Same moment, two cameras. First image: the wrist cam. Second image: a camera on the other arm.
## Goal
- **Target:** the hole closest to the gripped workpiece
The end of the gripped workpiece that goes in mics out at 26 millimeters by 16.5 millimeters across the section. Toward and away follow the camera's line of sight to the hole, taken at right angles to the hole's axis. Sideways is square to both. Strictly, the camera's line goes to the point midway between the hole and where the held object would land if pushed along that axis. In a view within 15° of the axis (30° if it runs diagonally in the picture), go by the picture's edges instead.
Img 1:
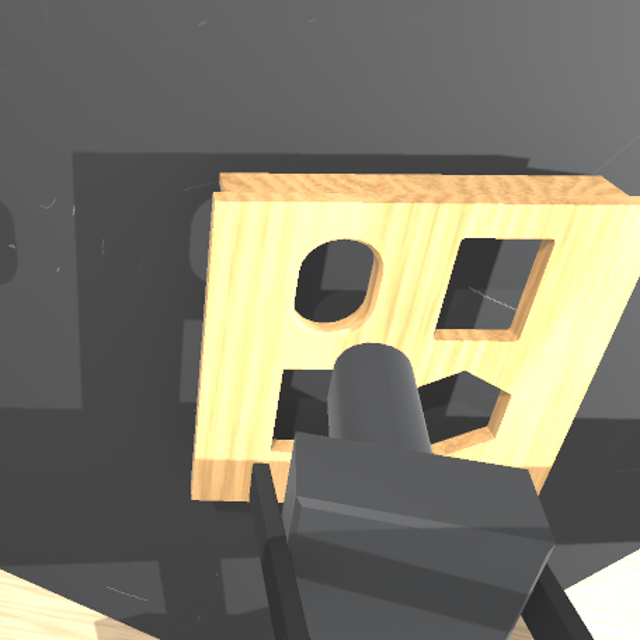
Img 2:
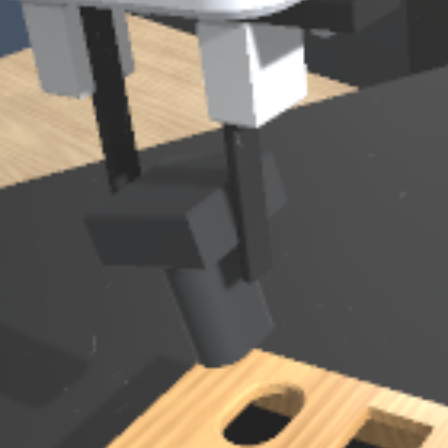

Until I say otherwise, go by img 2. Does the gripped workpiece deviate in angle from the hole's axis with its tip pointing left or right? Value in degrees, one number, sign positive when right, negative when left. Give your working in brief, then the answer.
Tip at (235, 342)
30 mm back along its center line: (200, 247)
If it were straight, that would be at (218, 250)
The difference has a component of 16.6 px left
At about 3.8 px/mm, that's 16.6 / 3.8 = 4.4 mm
Its tail end leans asin(4.4 / 30) = 8° that way, so its tip points right
Answer: 8

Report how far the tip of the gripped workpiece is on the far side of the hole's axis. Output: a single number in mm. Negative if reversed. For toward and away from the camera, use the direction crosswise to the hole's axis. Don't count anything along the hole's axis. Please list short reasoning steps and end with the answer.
Img 2: tip at (235, 342), hole at (260, 411)
Img 1: tip at (368, 388), hole at (336, 289)
Let g be the gap along the axis, d the offset away from img 2's camera, and s the offset to the right in img 2
s ≈ -3.5 mm
In img 2 it looks 20.5 mm out along the axis: 0.77 g + 0.64 d = 20.5
In img 1 it looks 22.8 mm out along the axis: 0.62 g - 0.76 d - 0.19 s = 22.8
Solving: g = 30.3 mm, d = -4.4 mm
Answer: -4.4

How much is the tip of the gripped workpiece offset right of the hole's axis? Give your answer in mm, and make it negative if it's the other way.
-3.5

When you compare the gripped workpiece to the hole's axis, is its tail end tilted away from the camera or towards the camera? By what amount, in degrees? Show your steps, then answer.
If it were straight, the gripped workpiece would be seen about 55° from end-on
It's seen about 63° from end-on
Its tail end leans 63 - 55 = 8° away from the camera, so its tip points towards the camera
Answer: 8° away
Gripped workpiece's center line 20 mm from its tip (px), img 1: (378, 457)
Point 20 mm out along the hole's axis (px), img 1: (358, 339)
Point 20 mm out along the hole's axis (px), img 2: (251, 359)
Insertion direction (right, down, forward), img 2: [0.11, 0.78, 0.62]
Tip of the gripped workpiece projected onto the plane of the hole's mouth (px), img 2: (251, 422)
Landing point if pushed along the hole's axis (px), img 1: (334, 307)

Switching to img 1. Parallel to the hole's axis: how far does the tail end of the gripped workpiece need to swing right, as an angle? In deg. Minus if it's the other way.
10

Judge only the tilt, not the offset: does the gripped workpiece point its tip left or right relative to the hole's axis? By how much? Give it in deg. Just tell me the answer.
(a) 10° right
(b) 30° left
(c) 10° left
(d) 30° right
a
